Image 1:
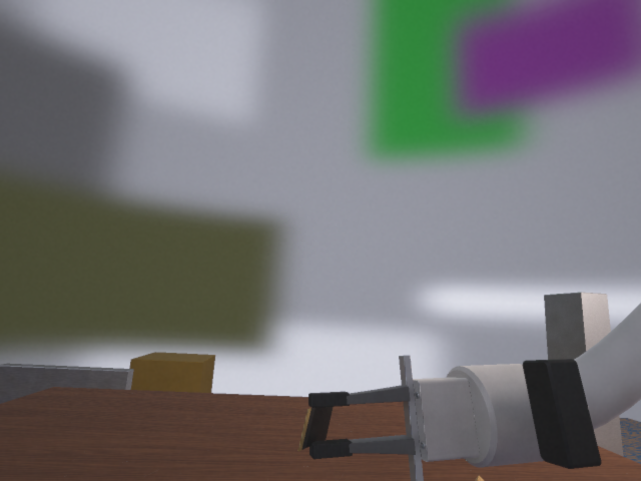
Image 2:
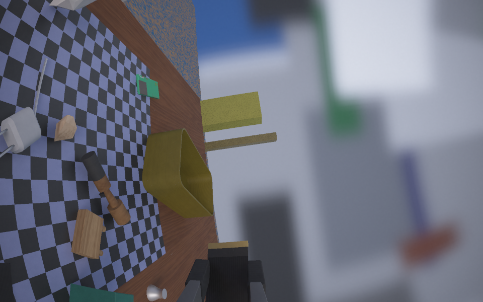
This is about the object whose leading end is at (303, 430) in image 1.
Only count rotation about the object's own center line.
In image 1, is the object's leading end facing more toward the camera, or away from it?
Toward
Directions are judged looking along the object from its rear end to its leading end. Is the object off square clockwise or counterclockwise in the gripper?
Counterclockwise
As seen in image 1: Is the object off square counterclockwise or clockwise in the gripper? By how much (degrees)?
Clockwise, 17 deg
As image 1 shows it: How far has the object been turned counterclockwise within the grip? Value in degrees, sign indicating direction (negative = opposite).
-17
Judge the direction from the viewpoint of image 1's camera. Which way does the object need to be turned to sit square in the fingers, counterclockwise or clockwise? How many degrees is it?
Counterclockwise, 17 deg
